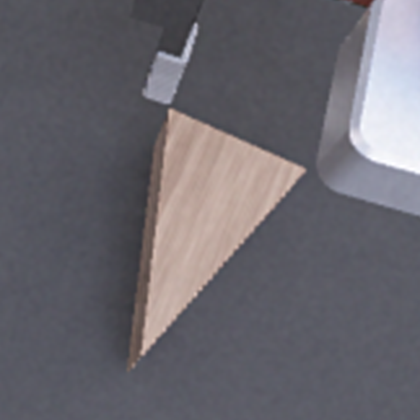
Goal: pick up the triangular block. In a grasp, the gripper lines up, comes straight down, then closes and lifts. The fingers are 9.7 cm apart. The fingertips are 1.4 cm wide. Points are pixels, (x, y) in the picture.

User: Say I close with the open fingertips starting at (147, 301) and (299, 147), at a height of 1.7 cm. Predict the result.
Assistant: A finger hits the triangular block on the way in.
